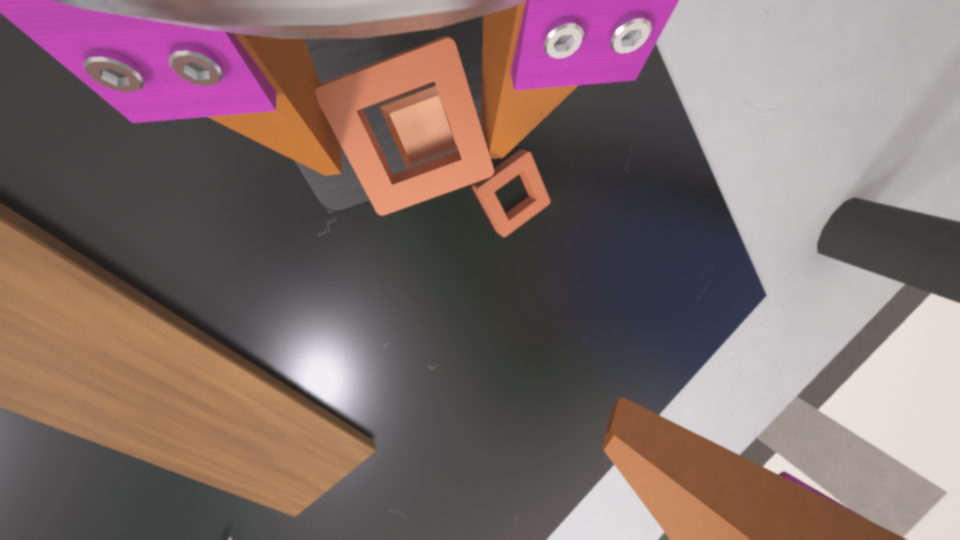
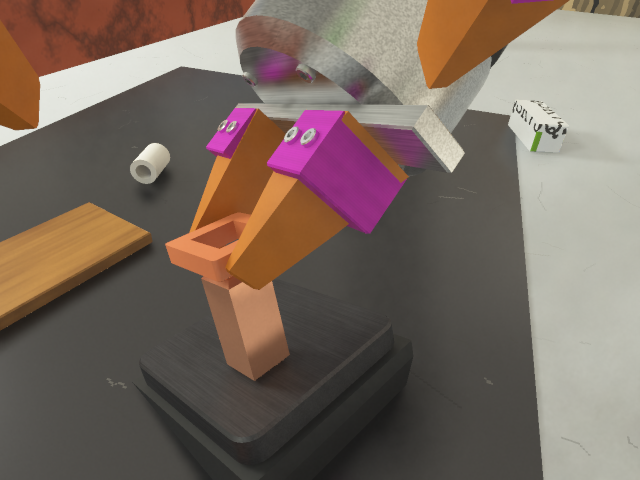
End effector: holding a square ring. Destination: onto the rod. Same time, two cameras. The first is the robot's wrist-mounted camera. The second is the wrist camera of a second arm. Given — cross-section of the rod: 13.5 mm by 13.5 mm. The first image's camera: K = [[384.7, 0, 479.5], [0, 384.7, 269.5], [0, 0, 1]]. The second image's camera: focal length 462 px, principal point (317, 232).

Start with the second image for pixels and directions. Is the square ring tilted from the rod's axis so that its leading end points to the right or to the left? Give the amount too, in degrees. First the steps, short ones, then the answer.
Leading end at (232, 253)
10 mm back along its center line: (223, 219)
If it were straight, that would be at (223, 219)
The difference has a component of 0.1 px to the right
At about 3.79 px/mm, that's 0.1 / 3.79 = 0.0 mm
Its rear end leans asin(0.0 / 10) = 0° that way
Answer: 0°
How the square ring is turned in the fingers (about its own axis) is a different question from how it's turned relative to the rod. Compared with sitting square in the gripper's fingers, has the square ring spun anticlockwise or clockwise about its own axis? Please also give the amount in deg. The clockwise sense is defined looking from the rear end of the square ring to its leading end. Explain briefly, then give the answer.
Across its leading end, its midline runs from (193, 272) to (266, 235)
Square in the fingers, that would run from (188, 269) to (272, 237)
So it's rolled about 14° anticlockwise
Answer: 14° anticlockwise
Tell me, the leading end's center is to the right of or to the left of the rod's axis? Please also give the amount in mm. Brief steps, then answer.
Leading end at (232, 253), rod at (233, 268)
Gap along the axis ≈ 3.4 mm
Pushed straight on, it lands at (235, 263)
Its miss has a component of 2.8 px to the right
Scale that way ≈ 3.68 px/mm
Offset = 2.8 / 3.68 = 0.8 mm
Answer: 0.8 mm right
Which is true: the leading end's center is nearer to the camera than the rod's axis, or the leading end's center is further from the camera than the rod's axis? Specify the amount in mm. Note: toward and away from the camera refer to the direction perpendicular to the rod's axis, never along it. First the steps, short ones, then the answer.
The second image: leading end at (232, 253), rod at (233, 268)
The first image: leading end at (412, 128), rod at (423, 130)
Let g be the gap along the axis, d the offset away from the second image's camera, and s the offset to the right in the second image
s ≈ 0.8 mm
In the second image it looks 4.1 mm out along the axis: 0.92 g + 0.4 d = 4.1
In the first image it looks -2.3 mm across the axis (right is positive): -0.98 d + 0.22 s = -2.3
Solving: g = 3.4 mm, d = 2.5 mm
Answer: 2.5 mm further
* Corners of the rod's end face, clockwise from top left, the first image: (389, 113), (438, 95), (456, 145), (410, 162)
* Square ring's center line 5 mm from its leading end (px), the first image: (411, 135)
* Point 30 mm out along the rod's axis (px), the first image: (428, 184)
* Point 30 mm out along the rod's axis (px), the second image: (204, 161)
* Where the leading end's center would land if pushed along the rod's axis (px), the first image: (412, 124)
